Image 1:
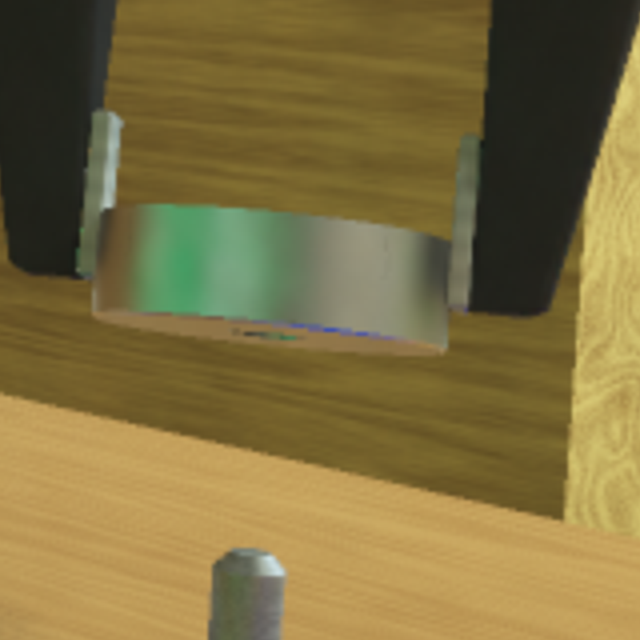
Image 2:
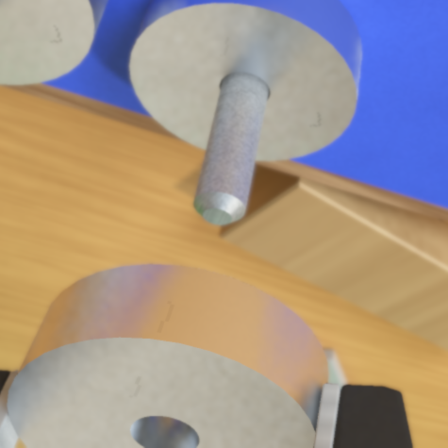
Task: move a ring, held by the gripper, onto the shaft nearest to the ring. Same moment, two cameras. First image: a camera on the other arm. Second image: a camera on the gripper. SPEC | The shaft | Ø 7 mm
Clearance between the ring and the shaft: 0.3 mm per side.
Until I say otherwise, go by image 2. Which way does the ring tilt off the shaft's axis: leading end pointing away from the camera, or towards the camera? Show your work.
If it were straight, the ring would be seen about 65° from end-on
It's seen about 55° from end-on
Its tail end leans 65 - 55 = 10° towards the camera, so its leading end points away from the camera
Final answer: Away
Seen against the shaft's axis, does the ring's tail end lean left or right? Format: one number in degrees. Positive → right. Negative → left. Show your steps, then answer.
Leading end at (187, 360)
10 mm back along its center line: (165, 434)
If it were straight, that would be at (170, 443)
The difference has a component of 6.4 px left
At about 9.32 px/mm, that's 6.4 / 9.32 = 0.7 mm
Its tail end leans asin(0.7 / 10) = 4° that way, so its leading end points right
Final answer: -4
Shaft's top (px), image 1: (250, 552)
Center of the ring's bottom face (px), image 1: (266, 335)
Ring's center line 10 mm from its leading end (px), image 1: (276, 230)
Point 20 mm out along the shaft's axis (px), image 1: (263, 344)
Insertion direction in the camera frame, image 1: [-0.06, 1.00, 0.05]
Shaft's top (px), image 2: (217, 216)
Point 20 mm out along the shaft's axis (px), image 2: (187, 354)
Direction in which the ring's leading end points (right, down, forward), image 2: [0.04, -0.65, 0.76]
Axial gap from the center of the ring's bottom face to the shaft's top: 20.8 mm
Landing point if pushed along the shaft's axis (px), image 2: (218, 216)
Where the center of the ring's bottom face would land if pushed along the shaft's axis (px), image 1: (252, 552)
